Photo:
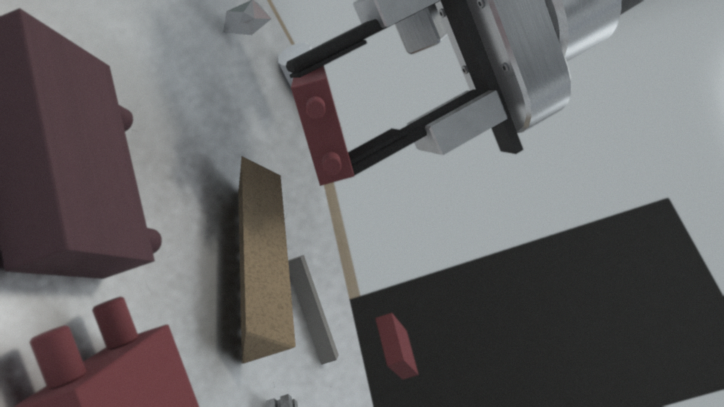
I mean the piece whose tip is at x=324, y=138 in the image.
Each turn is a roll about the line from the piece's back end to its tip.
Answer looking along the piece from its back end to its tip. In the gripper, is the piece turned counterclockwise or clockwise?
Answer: counterclockwise

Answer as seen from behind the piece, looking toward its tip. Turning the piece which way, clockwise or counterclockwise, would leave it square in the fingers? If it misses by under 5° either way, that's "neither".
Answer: clockwise
